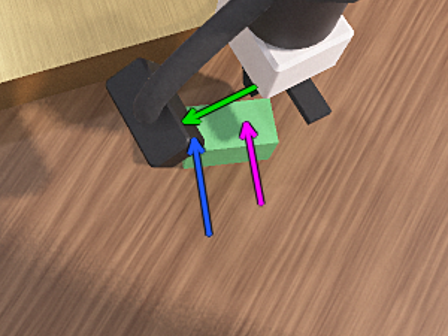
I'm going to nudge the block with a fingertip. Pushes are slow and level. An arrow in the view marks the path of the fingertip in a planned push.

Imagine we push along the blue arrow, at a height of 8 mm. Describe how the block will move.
It slides, and turns clockwise by about 45° (seen from above).
